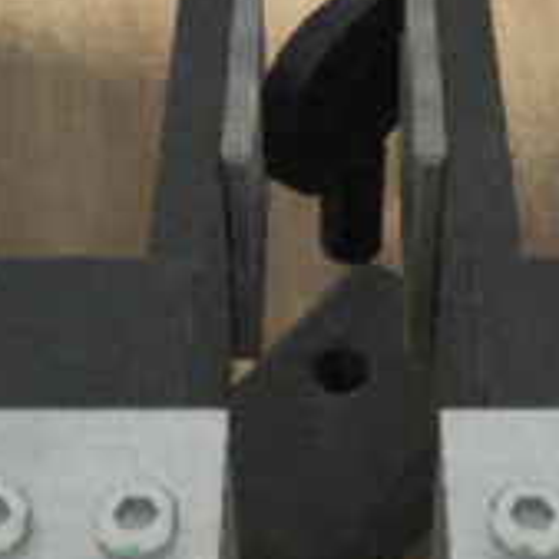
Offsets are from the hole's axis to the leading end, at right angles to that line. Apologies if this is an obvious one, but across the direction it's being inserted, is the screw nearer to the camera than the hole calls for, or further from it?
nearer

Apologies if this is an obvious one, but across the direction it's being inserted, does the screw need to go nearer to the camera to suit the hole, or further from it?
further

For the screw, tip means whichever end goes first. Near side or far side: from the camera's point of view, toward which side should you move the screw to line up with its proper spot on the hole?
Far side

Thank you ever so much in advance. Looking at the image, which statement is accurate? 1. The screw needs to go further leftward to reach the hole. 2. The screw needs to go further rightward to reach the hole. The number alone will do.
1
